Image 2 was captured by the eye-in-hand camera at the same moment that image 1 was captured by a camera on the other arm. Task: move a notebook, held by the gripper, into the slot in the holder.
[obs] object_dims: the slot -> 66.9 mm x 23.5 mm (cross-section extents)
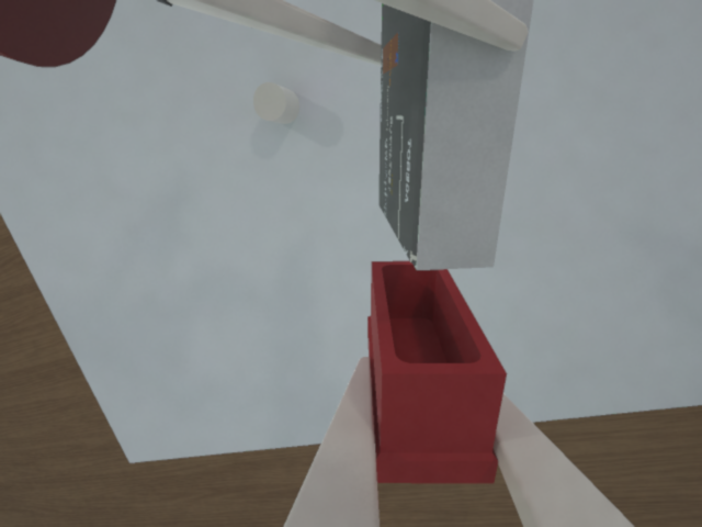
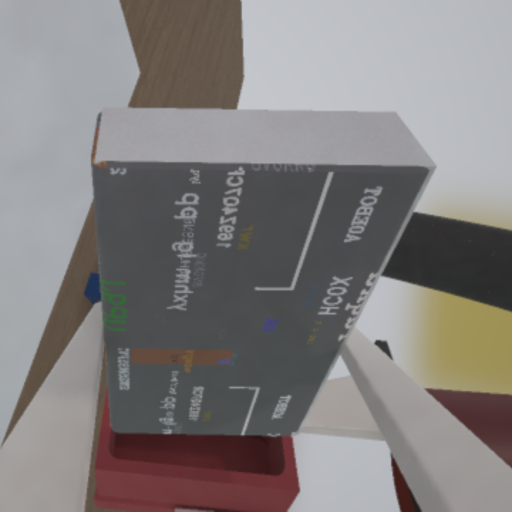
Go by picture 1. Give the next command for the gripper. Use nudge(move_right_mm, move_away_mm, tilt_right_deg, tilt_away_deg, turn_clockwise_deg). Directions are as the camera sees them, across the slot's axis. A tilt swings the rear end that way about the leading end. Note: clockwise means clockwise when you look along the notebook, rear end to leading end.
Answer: nudge(0.9, 0.1, 0, 0, 4)
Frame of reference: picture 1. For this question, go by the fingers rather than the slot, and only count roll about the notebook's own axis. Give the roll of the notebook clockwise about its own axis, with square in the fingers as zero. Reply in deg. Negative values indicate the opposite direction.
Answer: 0
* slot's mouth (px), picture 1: (420, 302)
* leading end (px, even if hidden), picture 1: (422, 228)
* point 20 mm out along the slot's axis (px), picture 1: (424, 248)
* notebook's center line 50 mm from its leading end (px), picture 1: (434, 50)
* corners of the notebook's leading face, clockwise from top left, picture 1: (380, 205), (426, 204), (492, 266), (416, 269)
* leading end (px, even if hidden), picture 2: (202, 404)
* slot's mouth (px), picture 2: (196, 434)
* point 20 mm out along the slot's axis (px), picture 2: (200, 410)
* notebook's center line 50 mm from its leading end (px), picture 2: (217, 323)
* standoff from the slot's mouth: 27 mm
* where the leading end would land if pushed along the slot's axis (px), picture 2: (195, 436)
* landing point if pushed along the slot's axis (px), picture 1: (418, 302)
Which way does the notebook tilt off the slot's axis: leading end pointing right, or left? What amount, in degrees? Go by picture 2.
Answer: 0°
